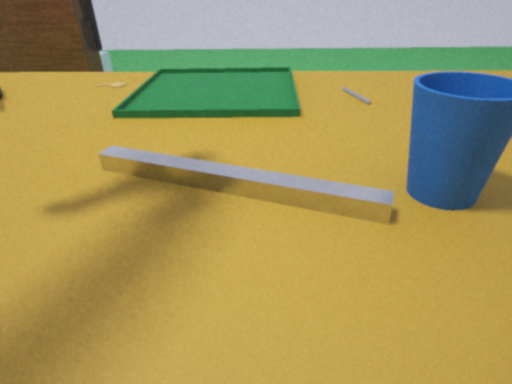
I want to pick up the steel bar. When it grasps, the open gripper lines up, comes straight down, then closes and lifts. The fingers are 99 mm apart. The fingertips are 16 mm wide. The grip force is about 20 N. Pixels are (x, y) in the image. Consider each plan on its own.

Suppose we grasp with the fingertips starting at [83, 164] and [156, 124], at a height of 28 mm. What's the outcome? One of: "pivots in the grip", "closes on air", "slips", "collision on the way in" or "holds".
closes on air

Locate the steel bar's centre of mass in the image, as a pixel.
[230, 179]

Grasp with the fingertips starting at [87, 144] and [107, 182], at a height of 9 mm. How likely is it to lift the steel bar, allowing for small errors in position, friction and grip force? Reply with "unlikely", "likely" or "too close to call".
unlikely
